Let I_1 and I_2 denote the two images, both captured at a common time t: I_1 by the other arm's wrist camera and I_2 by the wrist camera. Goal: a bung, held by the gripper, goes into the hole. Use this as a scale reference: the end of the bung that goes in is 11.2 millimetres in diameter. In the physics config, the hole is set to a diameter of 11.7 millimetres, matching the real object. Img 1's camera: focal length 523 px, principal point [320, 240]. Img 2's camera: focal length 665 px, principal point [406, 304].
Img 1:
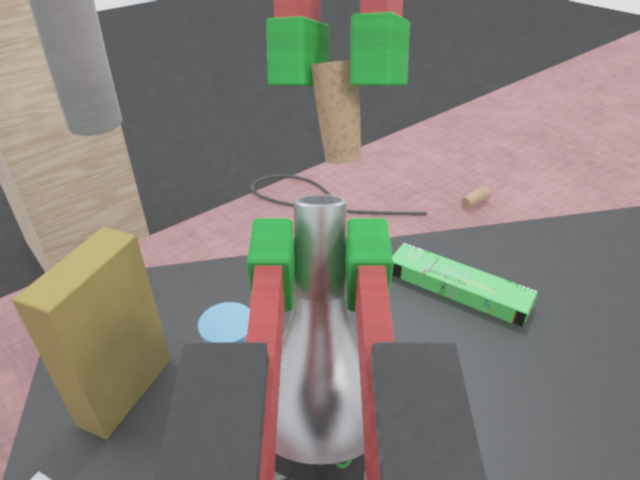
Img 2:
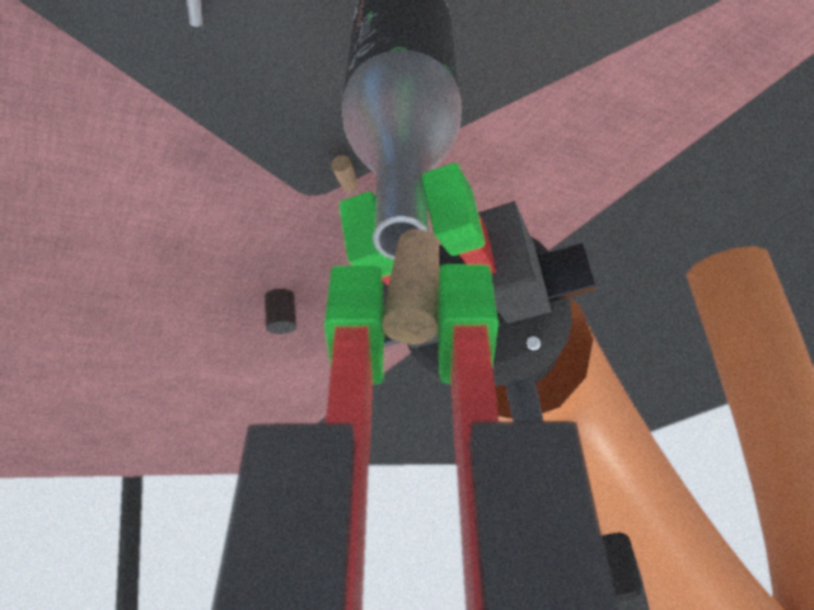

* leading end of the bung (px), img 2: [418, 244]
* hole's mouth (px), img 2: [401, 240]
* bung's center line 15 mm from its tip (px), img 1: [337, 103]
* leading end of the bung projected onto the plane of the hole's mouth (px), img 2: [417, 218]
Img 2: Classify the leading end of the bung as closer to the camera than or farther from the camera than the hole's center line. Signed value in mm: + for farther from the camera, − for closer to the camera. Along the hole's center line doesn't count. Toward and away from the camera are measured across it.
-6.8
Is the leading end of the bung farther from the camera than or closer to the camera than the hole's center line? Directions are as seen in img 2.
closer
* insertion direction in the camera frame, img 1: [0.00, 0.96, 0.28]
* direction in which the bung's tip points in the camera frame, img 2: [0.09, -0.75, 0.65]
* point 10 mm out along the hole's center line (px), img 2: [401, 266]
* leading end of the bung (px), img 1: [343, 159]
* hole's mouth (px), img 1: [320, 199]
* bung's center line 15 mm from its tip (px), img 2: [413, 290]
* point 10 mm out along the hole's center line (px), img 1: [320, 162]
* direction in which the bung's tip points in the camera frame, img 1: [0.11, 0.94, 0.32]
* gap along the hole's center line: 10.0 mm
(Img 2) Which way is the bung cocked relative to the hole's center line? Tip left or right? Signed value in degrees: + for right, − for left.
5
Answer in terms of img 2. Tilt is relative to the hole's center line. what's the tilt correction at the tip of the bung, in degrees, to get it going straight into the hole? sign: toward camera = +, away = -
-4°
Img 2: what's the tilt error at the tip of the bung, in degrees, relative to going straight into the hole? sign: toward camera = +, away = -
+4°
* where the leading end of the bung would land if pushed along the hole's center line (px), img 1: [343, 196]
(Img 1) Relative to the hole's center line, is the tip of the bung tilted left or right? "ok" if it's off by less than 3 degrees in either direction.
right
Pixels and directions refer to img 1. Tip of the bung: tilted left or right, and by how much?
Right by 6°
